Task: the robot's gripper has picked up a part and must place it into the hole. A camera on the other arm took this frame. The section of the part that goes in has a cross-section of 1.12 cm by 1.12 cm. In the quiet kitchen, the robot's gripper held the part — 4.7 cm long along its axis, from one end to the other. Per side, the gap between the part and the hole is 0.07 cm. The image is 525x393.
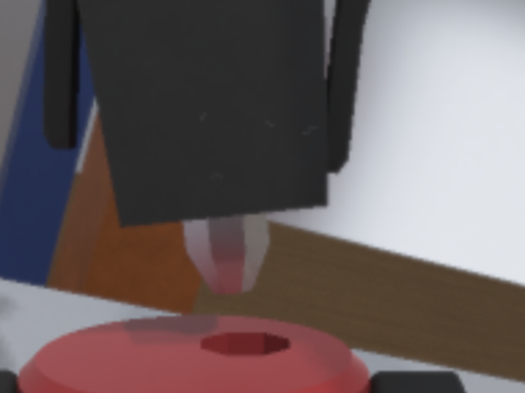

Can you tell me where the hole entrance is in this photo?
[245, 343]
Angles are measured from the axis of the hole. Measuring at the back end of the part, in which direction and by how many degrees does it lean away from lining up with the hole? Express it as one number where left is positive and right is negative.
+6°
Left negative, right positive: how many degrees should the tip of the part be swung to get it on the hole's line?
-6°
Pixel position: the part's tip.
[232, 289]
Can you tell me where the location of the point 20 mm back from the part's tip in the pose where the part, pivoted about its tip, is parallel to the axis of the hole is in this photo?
[232, 141]
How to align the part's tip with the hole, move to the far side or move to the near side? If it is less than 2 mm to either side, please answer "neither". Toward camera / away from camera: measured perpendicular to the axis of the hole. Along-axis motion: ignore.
neither
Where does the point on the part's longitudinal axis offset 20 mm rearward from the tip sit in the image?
[217, 142]
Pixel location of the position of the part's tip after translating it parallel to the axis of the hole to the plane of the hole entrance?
[232, 343]
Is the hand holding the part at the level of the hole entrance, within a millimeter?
no
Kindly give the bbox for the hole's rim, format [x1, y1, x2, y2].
[200, 332, 289, 355]
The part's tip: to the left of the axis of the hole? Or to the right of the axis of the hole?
left
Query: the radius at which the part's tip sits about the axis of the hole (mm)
2
